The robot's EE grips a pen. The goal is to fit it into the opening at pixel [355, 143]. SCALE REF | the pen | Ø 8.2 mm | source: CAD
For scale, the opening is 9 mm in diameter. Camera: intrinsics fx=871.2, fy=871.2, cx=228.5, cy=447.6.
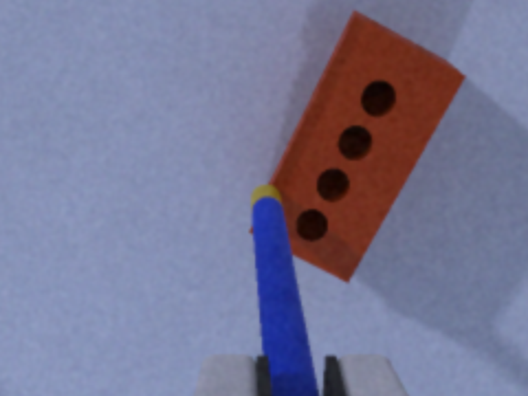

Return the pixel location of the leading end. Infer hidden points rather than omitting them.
(265, 198)
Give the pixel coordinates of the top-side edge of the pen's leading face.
(265, 187)
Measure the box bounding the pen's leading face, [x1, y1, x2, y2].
[253, 187, 276, 210]
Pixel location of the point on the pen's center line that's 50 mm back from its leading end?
(273, 257)
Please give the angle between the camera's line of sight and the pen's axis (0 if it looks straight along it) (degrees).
14.7°
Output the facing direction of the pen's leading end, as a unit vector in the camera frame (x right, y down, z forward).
[0.00, -0.51, 0.86]
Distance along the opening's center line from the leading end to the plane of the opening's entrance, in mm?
Can't tell exactly when looking along the axis: about 0 to 12 mm. A look from the side would help.
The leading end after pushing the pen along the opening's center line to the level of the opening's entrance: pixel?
(265, 197)
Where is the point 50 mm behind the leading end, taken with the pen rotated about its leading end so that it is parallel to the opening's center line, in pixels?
(247, 249)
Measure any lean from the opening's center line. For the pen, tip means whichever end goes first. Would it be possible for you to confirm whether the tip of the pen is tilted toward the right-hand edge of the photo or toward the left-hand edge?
It is tilted toward the left-hand edge.
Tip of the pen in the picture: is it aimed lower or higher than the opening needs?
higher
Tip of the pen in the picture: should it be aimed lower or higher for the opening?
lower
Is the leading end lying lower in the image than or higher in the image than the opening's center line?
lower
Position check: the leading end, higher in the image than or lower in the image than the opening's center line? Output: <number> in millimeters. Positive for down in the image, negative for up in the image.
14.5
